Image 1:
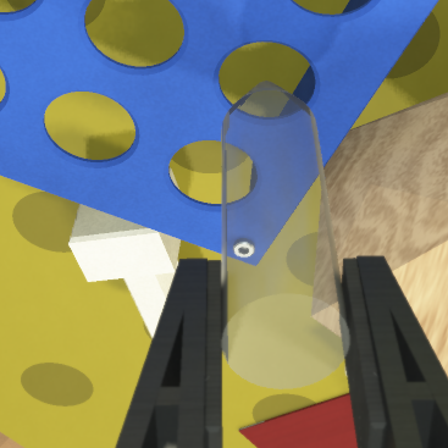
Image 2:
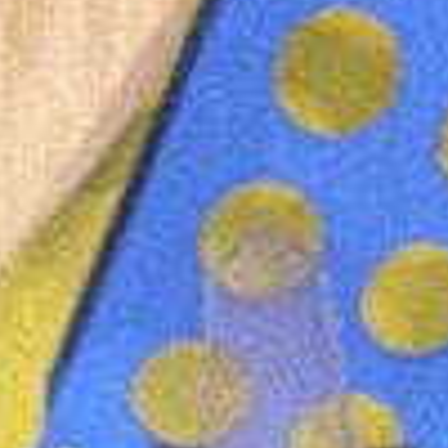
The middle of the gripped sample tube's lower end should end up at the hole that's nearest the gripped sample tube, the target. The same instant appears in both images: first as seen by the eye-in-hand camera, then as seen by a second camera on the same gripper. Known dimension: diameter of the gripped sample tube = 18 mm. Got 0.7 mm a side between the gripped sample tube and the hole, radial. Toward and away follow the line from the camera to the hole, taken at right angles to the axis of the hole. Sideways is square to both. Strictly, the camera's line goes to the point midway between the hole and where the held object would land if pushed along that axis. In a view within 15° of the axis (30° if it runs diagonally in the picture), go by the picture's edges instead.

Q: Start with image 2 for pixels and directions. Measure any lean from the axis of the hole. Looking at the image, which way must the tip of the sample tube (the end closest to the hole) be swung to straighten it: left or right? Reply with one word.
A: left

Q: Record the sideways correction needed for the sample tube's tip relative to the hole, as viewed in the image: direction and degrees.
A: Left, 8°

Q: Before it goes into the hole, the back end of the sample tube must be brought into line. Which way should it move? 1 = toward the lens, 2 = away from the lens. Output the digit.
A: 1

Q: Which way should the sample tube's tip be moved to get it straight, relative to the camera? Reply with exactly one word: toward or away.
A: away

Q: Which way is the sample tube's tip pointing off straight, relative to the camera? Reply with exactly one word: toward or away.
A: toward

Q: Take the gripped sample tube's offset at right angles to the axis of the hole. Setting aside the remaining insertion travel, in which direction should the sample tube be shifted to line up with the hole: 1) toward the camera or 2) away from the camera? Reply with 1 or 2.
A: 2

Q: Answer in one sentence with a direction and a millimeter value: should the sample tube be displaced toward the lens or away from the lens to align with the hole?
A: It should be displaced 1.1 mm away from the lens.
